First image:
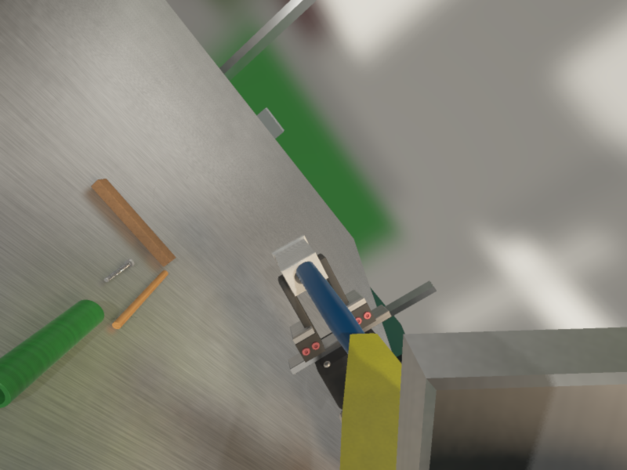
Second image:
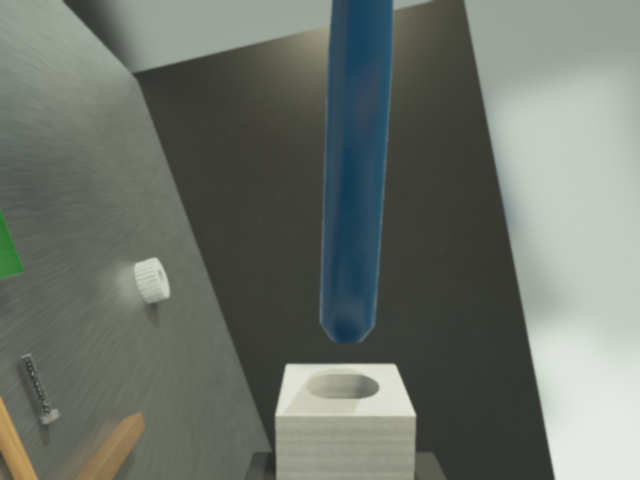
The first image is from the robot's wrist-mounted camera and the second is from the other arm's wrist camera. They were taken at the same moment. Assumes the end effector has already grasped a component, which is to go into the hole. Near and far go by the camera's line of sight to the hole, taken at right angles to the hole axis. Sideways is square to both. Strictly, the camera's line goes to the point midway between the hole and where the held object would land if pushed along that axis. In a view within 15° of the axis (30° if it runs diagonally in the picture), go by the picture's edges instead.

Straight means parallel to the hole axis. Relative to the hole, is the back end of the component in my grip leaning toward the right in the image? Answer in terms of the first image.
Yes

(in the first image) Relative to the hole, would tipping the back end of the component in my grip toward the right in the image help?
No

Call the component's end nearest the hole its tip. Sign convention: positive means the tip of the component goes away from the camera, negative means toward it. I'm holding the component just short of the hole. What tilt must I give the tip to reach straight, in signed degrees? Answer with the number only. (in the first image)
7

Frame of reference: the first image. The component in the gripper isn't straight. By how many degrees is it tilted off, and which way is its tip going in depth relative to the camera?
7°, tip toward the camera

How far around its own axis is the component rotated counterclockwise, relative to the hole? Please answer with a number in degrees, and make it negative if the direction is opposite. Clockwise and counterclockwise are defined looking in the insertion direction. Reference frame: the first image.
4

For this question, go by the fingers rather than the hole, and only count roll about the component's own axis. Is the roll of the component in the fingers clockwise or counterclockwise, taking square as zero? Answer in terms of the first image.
counterclockwise

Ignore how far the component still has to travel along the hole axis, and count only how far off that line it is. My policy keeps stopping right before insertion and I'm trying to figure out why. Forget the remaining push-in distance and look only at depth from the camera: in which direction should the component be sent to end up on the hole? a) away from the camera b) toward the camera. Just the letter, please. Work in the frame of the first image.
a
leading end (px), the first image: [303, 266]
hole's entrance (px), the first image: [305, 274]
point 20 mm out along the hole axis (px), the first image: [312, 286]
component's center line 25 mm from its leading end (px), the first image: [316, 285]
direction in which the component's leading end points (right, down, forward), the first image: [-0.32, -0.33, 0.89]
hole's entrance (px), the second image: [342, 385]
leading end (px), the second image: [346, 337]
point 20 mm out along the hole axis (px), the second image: [343, 293]
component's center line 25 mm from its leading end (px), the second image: [351, 232]
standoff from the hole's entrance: 7 mm
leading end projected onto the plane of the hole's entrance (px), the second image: [346, 366]
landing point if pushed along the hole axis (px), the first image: [300, 262]
